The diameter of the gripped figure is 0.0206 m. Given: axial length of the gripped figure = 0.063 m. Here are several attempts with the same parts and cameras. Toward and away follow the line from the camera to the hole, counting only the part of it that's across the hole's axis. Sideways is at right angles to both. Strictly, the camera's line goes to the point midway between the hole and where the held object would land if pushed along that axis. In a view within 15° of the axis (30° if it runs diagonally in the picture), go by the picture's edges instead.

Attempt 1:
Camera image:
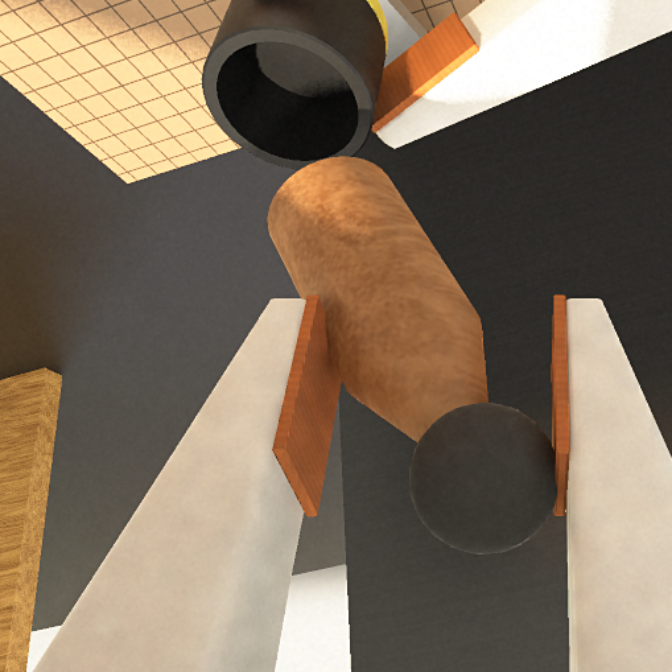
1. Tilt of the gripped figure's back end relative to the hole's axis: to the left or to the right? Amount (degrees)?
right, 26 deg

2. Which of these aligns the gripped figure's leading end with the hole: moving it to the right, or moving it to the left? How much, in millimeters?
left, 10.4 mm

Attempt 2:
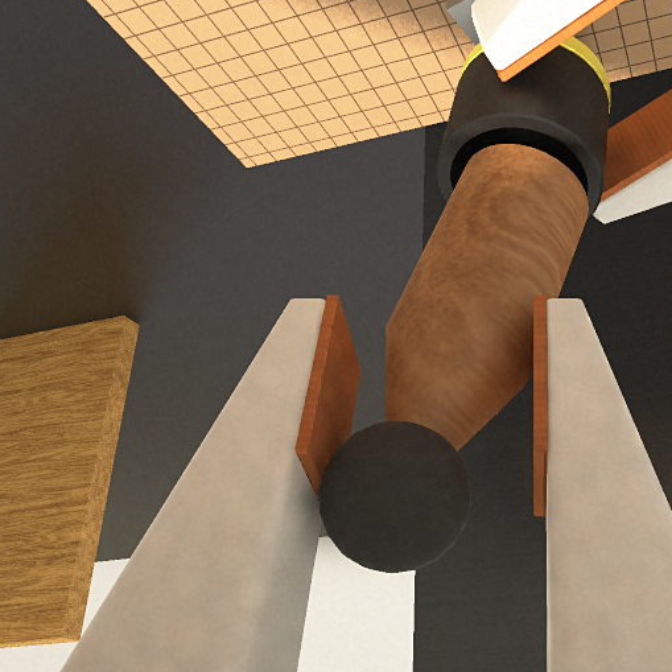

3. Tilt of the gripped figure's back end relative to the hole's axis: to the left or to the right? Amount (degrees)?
left, 10 deg

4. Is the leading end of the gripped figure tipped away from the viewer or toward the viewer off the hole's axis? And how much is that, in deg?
toward, 4 deg

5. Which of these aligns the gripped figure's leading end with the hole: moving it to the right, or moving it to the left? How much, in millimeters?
left, 1.4 mm

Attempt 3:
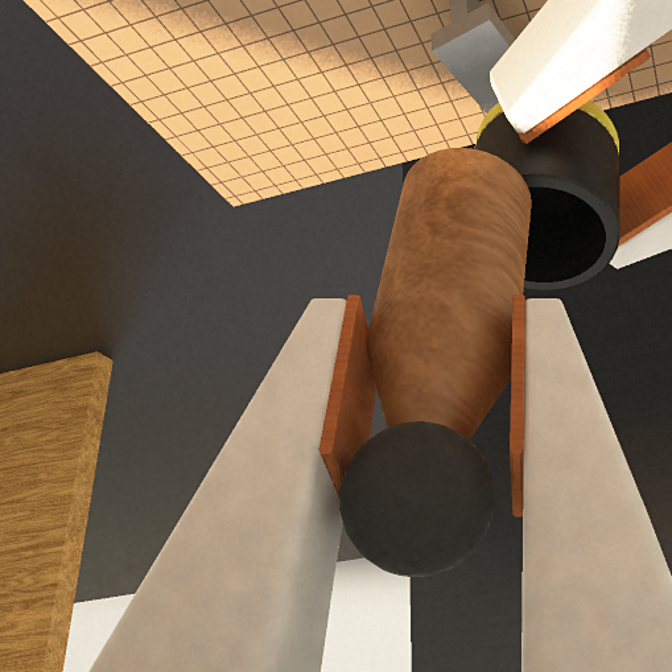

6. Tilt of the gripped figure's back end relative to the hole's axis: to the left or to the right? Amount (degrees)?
0 deg

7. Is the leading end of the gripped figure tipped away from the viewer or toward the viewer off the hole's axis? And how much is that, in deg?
0 deg

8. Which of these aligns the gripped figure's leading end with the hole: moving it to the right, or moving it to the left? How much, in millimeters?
right, 12.7 mm

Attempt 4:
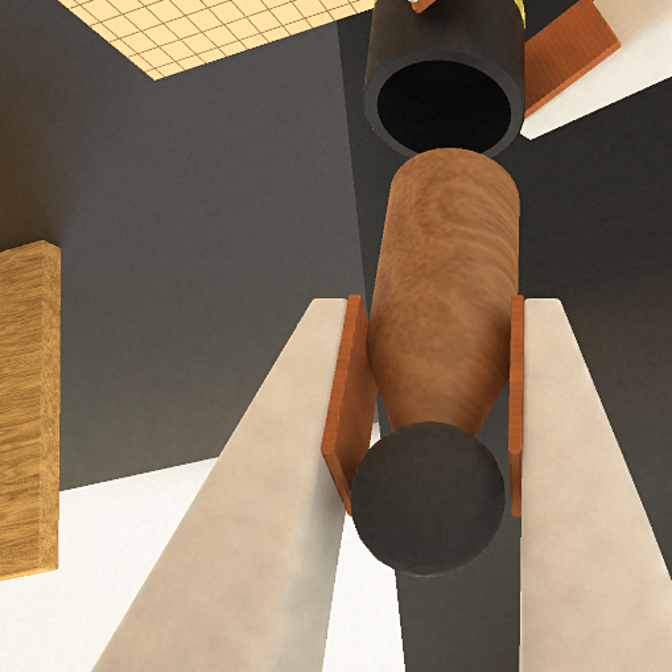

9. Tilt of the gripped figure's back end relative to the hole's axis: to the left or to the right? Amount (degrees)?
left, 2 deg

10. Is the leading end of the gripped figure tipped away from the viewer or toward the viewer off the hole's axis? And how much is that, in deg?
away, 10 deg

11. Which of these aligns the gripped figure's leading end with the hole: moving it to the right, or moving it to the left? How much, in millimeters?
left, 2.4 mm

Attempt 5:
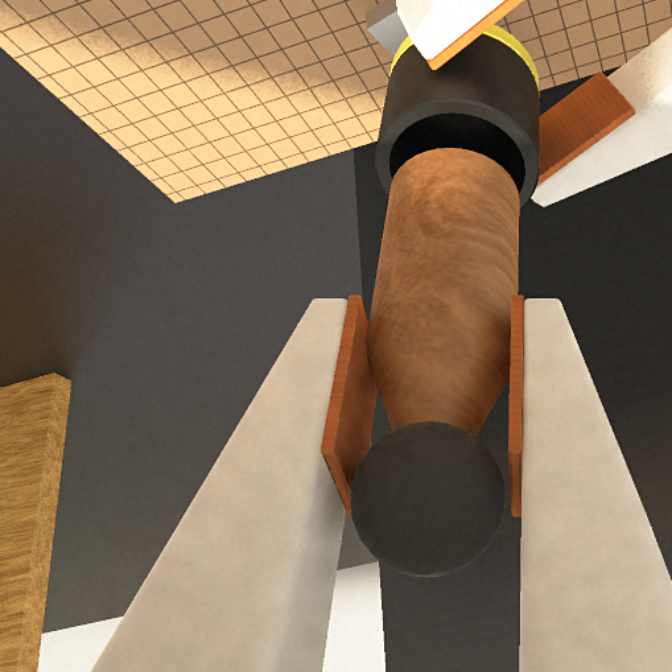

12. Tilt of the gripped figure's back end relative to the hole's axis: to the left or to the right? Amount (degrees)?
0 deg

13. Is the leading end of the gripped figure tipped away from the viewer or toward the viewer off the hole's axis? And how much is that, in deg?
0 deg

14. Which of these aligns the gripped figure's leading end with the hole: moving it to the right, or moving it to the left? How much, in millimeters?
0.0 mm

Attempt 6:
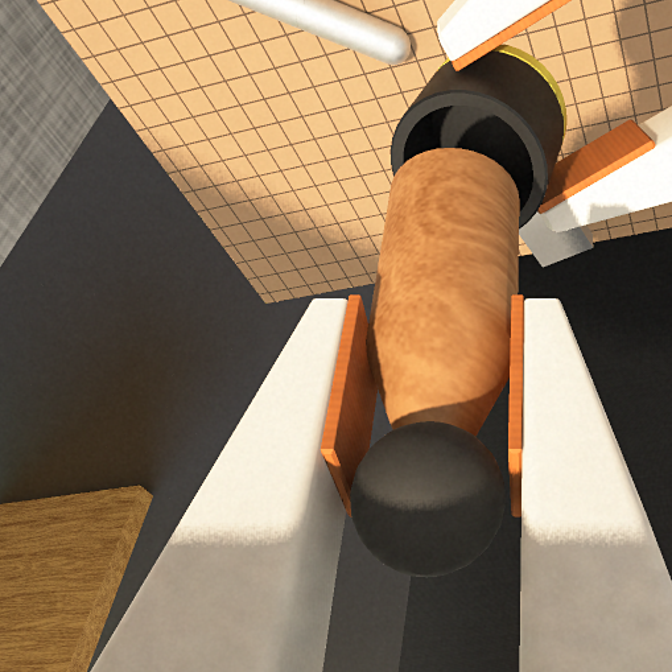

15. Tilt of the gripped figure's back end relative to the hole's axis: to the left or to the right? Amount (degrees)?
right, 15 deg

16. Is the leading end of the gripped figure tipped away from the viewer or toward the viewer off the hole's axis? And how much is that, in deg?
toward, 8 deg

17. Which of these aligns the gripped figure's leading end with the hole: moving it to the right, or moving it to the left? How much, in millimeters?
left, 0.3 mm

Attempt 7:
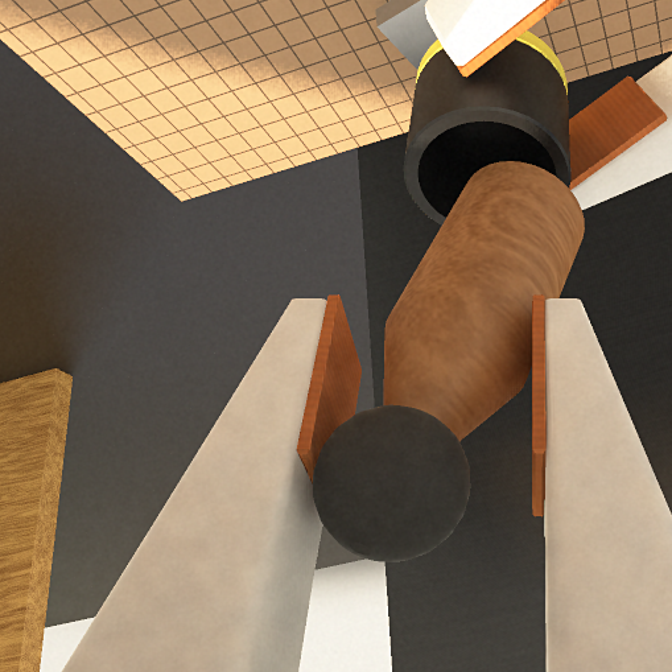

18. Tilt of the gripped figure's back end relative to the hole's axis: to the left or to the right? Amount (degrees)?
left, 17 deg

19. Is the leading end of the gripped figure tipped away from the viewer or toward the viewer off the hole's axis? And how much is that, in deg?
away, 4 deg

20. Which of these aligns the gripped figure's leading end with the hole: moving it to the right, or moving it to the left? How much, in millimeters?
left, 6.0 mm

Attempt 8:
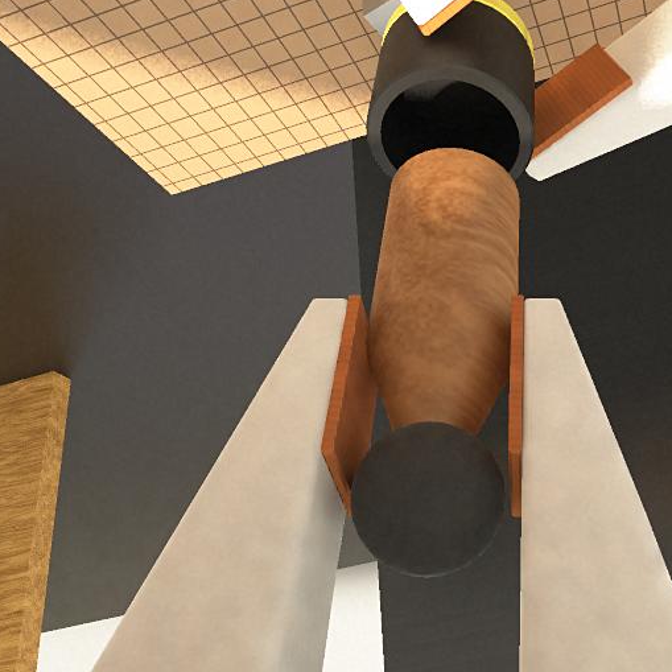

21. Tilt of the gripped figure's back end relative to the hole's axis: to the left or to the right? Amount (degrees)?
0 deg

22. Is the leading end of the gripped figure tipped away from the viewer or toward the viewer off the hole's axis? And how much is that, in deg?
0 deg

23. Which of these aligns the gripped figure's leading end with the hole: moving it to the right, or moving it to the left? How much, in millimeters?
left, 1.6 mm
